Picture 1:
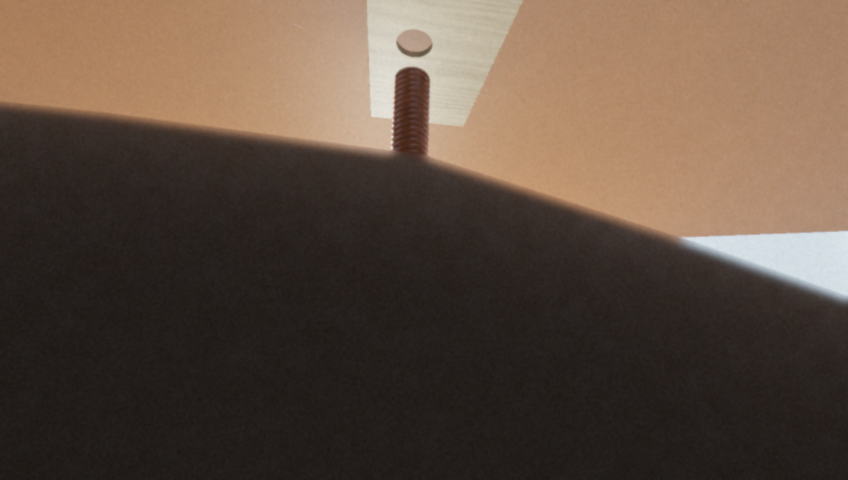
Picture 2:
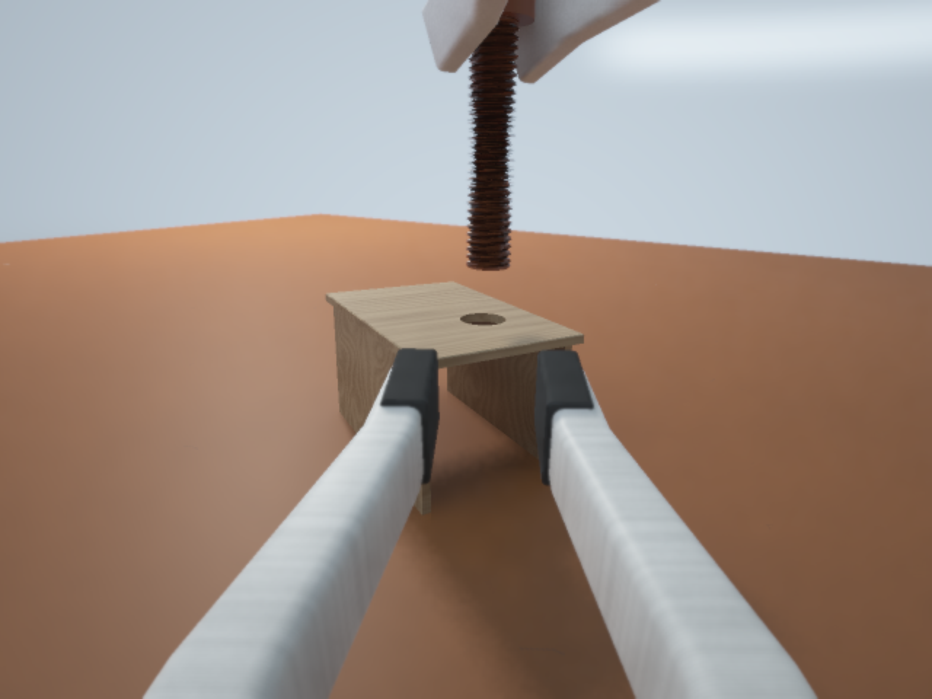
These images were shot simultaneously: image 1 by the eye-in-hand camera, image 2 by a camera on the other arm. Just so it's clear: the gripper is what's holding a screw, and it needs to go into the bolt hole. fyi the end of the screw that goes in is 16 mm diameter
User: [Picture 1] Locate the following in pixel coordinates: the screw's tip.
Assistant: (412, 78)
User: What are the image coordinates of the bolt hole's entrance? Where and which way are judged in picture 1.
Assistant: (414, 44)
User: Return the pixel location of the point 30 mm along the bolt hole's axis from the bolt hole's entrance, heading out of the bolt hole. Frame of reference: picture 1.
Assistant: (411, 103)
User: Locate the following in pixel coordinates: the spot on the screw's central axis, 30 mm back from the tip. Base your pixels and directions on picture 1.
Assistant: (409, 140)
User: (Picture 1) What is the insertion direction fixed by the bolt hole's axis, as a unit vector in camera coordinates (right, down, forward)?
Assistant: [0.04, -0.98, 0.20]
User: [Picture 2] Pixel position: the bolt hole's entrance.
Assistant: (483, 319)
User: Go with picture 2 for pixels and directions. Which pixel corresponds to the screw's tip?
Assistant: (488, 266)
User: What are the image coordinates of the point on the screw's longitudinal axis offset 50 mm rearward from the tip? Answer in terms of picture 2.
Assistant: (492, 112)
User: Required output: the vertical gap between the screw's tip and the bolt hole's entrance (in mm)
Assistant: 19.5 mm
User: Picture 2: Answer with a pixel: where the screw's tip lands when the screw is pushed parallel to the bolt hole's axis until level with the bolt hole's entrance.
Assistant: (486, 320)
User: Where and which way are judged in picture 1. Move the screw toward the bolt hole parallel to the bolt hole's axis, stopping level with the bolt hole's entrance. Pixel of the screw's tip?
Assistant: (414, 40)
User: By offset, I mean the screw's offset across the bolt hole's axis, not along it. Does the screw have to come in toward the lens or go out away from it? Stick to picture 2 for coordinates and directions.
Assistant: out
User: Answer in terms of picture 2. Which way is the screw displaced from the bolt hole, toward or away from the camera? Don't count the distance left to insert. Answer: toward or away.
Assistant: toward
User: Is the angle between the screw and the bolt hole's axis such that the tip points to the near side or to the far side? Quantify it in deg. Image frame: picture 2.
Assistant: Far side, 1.1°
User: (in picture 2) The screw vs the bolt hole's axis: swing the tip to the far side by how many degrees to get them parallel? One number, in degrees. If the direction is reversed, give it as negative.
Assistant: -1.1
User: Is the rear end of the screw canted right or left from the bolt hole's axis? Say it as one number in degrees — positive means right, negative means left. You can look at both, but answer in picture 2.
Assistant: -0.1
